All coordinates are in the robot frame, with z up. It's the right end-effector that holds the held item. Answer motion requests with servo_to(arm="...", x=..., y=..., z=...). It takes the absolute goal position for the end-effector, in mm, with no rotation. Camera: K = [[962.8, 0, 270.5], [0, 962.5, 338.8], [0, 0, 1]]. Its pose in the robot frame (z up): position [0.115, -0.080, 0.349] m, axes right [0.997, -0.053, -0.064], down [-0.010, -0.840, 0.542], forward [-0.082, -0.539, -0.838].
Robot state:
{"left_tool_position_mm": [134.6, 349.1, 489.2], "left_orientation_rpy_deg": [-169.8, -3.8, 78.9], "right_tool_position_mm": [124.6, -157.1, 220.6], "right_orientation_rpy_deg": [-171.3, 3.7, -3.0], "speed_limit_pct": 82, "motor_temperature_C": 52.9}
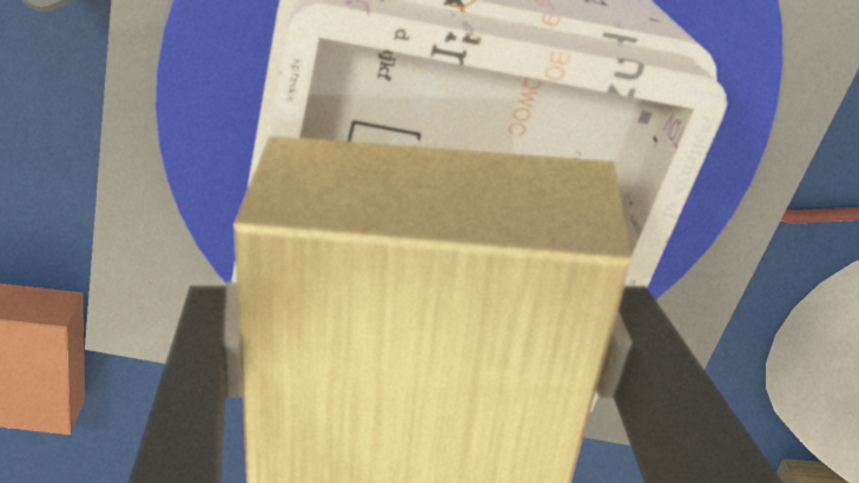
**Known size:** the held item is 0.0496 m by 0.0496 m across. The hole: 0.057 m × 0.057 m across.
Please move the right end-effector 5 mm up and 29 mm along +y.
servo_to(arm="right", x=124.6, y=-128.1, z=225.6)
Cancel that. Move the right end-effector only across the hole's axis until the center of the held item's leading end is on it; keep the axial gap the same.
servo_to(arm="right", x=130.2, y=-152.7, z=220.6)
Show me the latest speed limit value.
82%
